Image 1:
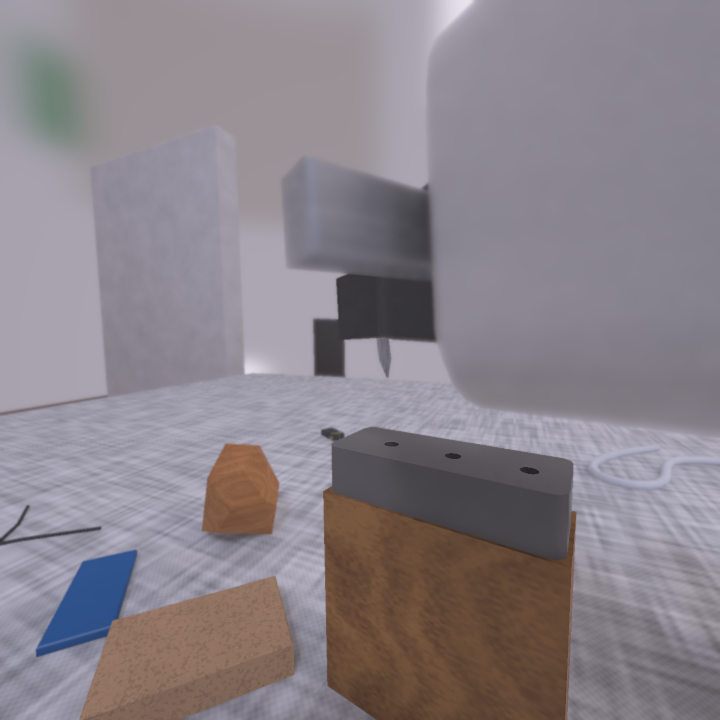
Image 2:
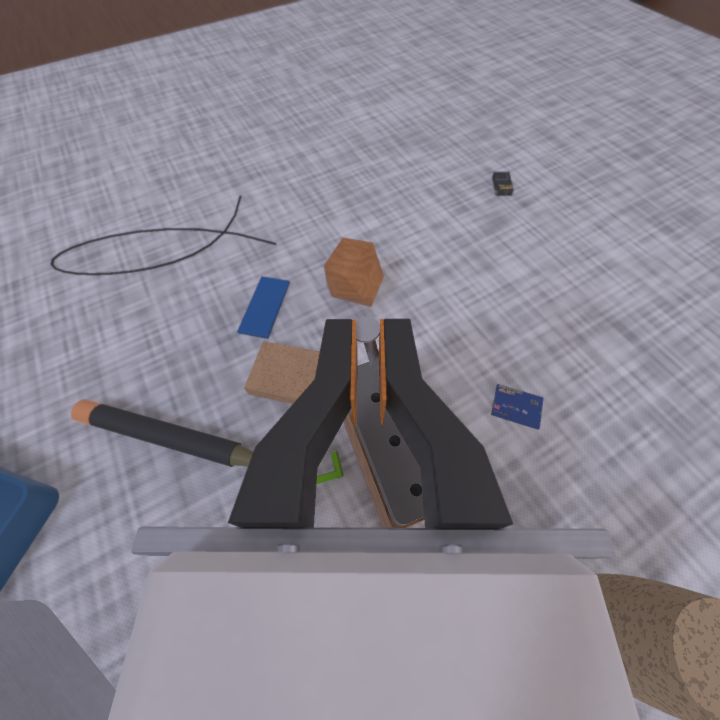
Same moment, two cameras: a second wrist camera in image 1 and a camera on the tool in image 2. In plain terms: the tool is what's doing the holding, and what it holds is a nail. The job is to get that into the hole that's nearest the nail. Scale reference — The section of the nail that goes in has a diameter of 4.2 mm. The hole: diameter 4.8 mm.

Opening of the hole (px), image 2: (376, 397)
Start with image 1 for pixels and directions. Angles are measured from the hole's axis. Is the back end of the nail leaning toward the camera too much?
Yes
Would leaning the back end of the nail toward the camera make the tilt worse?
Yes
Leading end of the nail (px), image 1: (387, 378)
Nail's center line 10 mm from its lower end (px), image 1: (383, 348)
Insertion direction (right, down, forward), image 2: [0.02, 0.47, 0.88]
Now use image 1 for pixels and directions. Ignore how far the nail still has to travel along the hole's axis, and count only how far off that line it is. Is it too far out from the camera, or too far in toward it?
Too far out from the camera, 1.7 mm.
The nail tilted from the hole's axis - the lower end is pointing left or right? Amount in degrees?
Right, 7 degrees
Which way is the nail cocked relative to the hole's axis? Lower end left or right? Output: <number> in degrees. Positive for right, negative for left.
+7
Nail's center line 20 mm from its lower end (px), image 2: (370, 346)
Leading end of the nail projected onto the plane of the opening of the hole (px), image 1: (387, 442)
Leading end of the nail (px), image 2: (377, 371)
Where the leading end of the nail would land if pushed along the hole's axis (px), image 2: (376, 393)
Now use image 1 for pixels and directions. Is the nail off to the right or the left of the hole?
It's off to the left.
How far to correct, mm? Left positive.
-1.2 mm
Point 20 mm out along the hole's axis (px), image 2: (377, 378)
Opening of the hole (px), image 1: (391, 444)
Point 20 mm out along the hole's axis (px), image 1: (391, 384)
